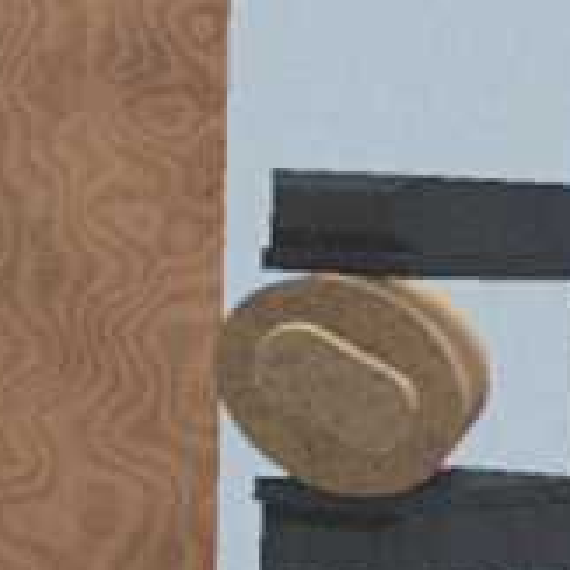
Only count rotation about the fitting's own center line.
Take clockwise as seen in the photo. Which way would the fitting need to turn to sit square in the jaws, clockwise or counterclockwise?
counterclockwise
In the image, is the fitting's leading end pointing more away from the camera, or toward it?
toward
